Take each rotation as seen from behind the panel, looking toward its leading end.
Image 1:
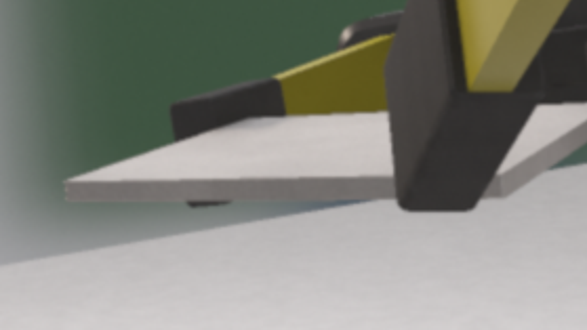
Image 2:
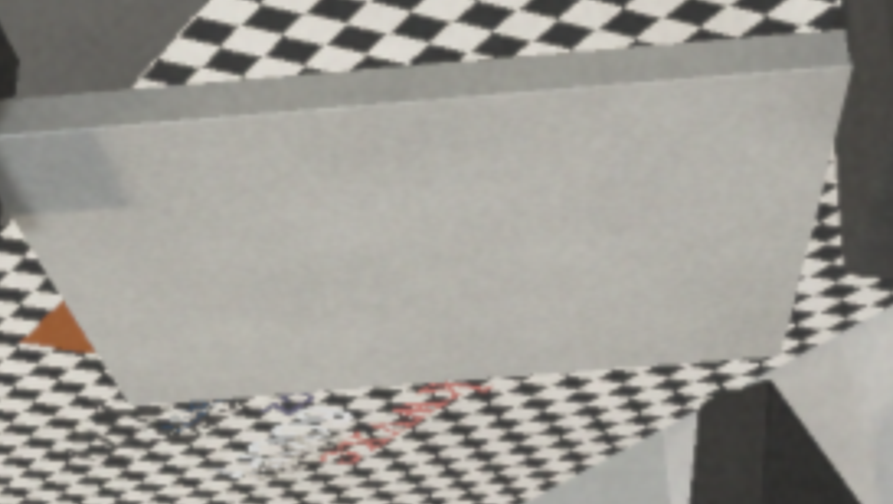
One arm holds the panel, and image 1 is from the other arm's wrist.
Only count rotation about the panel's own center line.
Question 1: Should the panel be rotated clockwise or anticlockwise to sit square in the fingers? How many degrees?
clockwise, 4.8°
